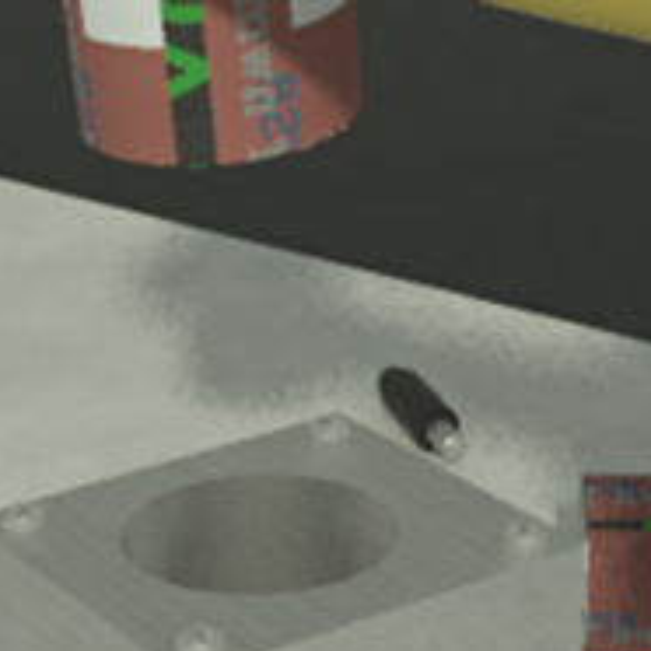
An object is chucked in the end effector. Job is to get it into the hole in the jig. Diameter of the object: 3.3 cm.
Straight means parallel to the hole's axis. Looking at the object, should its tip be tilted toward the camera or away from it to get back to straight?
toward
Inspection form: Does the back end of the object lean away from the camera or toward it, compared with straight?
The back end leans 4° toward the camera.
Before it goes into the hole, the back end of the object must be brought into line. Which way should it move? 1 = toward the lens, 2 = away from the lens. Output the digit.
2
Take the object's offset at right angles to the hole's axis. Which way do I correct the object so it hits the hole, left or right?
right
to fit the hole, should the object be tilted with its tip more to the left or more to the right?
left
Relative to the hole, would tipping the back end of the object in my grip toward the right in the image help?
Yes
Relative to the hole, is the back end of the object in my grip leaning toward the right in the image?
No
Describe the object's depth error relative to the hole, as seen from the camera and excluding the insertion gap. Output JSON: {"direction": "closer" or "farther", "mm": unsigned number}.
{"direction": "farther", "mm": 2.5}
